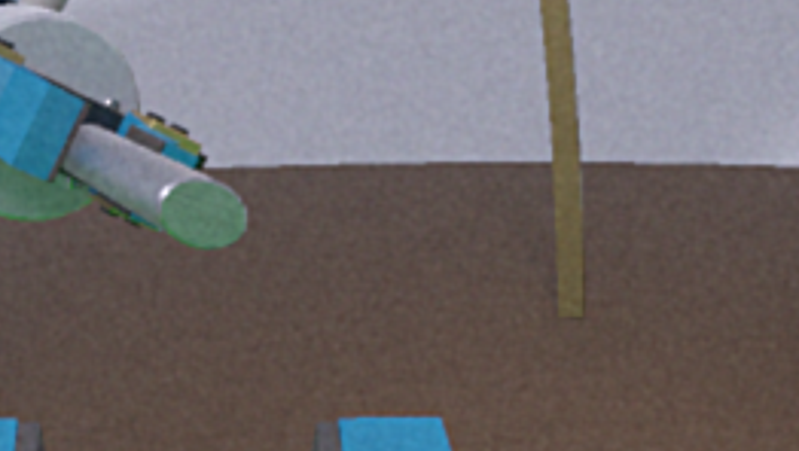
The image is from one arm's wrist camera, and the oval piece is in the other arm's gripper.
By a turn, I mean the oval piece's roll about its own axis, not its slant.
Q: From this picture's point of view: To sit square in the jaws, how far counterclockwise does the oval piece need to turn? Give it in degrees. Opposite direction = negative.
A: -4
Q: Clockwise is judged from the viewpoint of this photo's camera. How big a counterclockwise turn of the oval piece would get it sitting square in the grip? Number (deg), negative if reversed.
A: -4
